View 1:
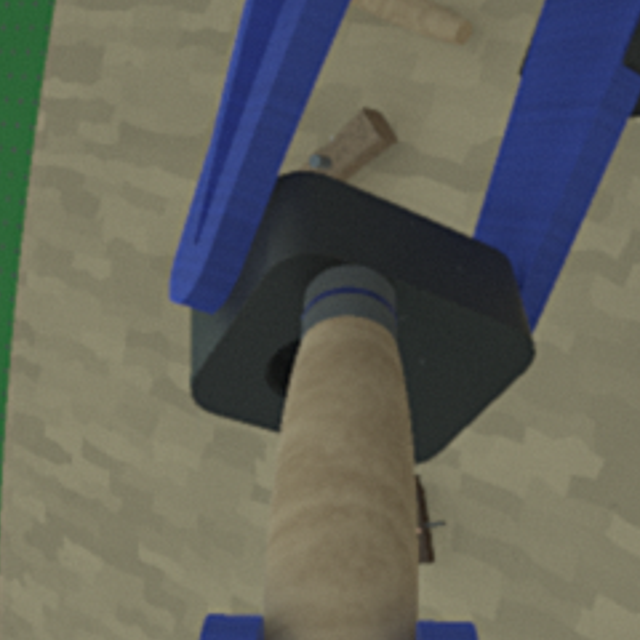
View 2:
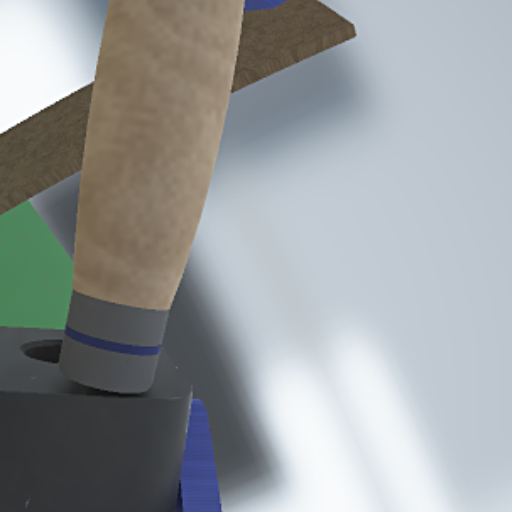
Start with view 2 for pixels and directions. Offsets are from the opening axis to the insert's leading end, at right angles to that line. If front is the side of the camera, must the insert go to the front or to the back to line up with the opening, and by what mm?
To the back, 13.4 mm.
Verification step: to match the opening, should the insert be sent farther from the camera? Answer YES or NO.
YES
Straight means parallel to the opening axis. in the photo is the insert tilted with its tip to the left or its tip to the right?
left
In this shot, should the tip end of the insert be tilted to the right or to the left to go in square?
It should be tilted to the right.
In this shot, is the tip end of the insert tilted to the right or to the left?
It's tilted to the left.
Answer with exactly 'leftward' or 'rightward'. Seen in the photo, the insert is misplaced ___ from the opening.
rightward
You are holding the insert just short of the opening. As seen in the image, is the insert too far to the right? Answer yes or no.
Yes
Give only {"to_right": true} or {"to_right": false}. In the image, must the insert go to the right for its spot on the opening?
{"to_right": false}
